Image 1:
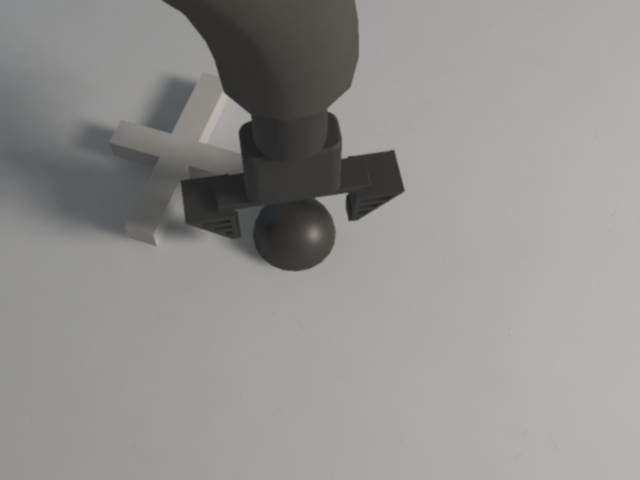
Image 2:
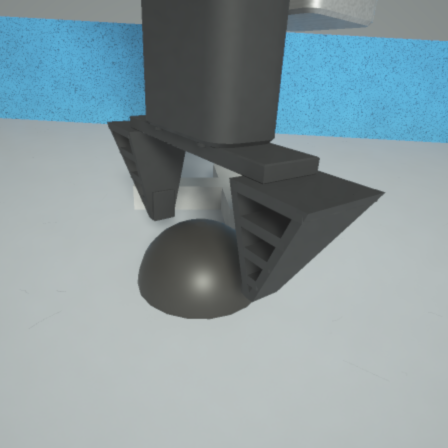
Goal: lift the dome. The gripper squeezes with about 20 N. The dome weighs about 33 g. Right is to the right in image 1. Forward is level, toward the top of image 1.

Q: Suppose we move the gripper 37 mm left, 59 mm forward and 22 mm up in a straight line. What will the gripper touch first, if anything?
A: Nothing
